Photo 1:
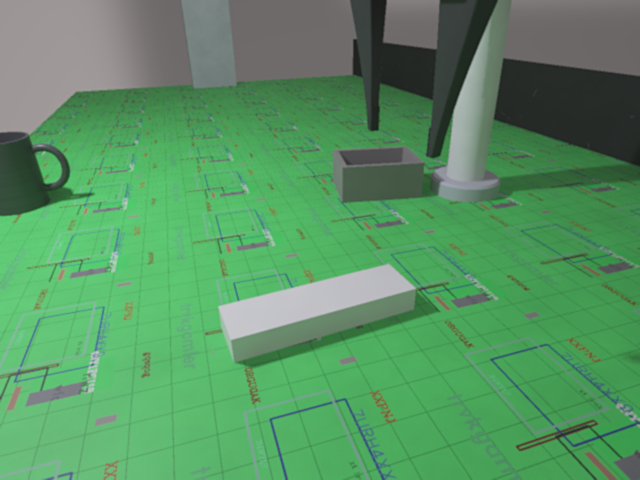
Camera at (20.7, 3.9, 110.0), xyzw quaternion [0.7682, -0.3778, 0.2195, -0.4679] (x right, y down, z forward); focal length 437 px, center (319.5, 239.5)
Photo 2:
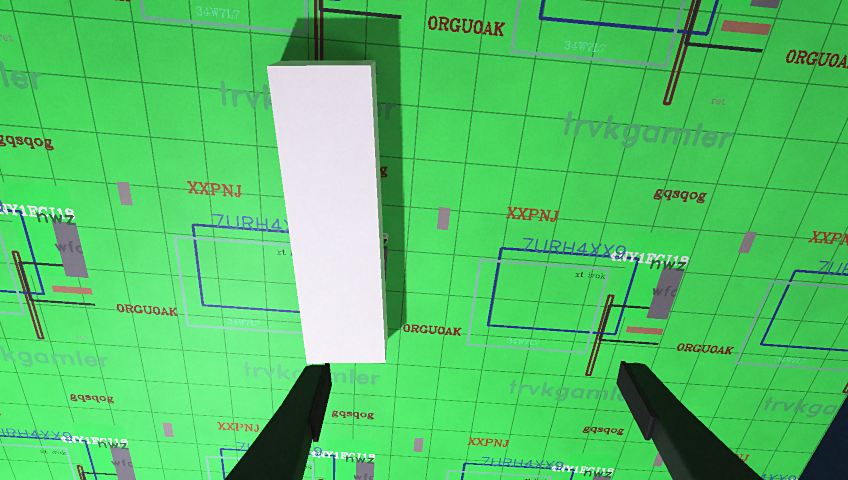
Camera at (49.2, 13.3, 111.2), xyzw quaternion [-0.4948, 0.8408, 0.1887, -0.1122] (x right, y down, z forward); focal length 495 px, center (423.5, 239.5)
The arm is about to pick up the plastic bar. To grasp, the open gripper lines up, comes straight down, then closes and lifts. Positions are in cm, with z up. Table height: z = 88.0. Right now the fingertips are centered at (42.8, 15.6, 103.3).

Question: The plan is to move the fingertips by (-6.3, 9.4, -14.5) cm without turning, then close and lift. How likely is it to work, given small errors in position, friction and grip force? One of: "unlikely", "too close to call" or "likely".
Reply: likely

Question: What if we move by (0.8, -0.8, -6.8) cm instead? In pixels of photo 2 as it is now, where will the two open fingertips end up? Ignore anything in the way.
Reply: (373, 203) and (556, 201)

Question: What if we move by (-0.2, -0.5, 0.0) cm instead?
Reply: (358, 372) and (645, 370)

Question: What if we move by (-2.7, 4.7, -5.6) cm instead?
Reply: (287, 370) and (456, 369)
